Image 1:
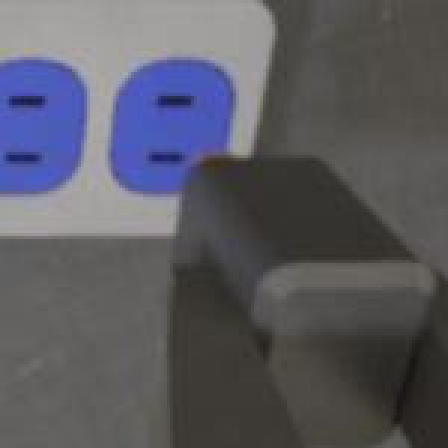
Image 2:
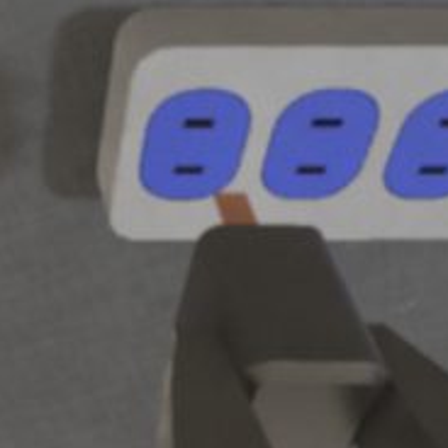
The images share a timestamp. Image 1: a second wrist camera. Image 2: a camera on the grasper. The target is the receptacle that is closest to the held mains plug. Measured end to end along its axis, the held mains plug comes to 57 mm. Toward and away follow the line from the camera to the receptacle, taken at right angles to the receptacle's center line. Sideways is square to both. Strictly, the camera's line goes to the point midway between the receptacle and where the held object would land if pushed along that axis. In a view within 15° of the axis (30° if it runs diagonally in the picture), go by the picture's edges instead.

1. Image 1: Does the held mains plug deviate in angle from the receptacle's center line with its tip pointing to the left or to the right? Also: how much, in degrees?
left, 2.6°
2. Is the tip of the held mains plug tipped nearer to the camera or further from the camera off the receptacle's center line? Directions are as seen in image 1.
further
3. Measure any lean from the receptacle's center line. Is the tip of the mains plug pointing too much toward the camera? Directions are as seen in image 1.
No
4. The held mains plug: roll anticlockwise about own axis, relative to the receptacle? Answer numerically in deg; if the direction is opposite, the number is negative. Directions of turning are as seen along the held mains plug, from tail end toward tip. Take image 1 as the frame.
-0.1
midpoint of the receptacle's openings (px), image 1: [170, 129]
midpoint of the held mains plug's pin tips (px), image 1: [207, 188]
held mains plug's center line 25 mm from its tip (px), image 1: [254, 255]
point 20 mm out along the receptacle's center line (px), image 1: [196, 174]
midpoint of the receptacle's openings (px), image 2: [193, 147]
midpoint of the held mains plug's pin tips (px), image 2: [222, 218]
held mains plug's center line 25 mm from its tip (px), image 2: [250, 299]
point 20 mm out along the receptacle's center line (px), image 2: [214, 195]
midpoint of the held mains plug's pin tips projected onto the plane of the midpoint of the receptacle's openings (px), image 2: [193, 150]
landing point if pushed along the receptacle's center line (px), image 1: [171, 125]
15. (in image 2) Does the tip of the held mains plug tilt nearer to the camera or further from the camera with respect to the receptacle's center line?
nearer
